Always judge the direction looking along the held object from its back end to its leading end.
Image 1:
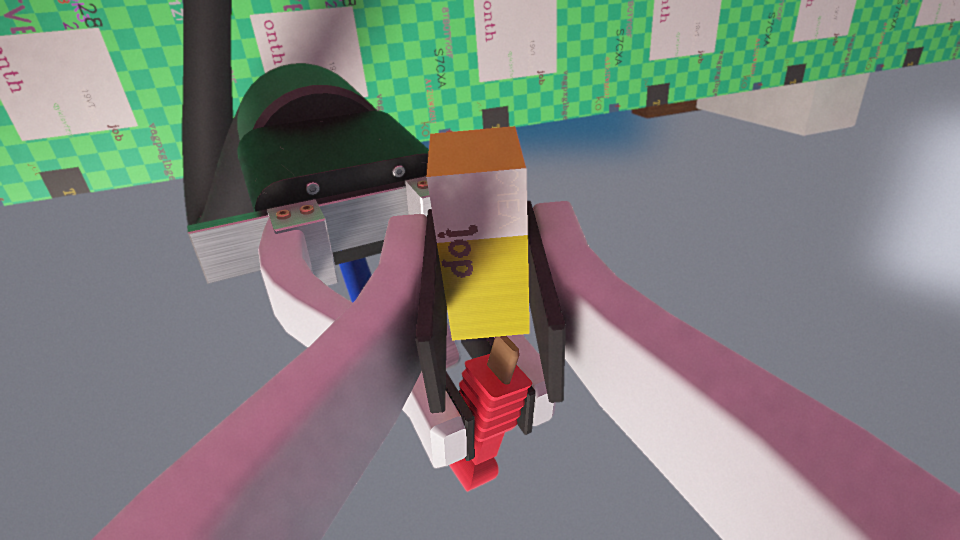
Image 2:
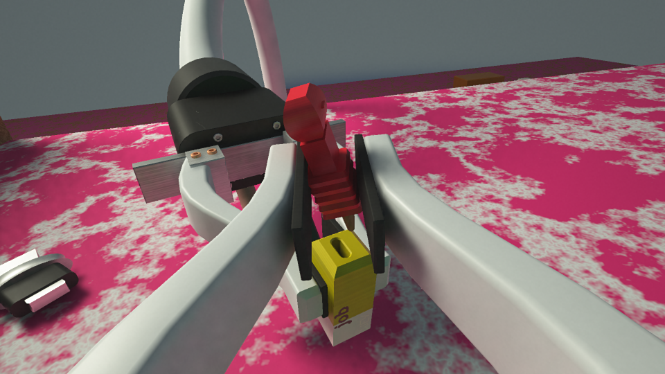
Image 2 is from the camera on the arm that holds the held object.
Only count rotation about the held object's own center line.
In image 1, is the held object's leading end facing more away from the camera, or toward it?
toward
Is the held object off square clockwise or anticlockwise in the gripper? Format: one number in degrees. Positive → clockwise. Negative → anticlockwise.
+7
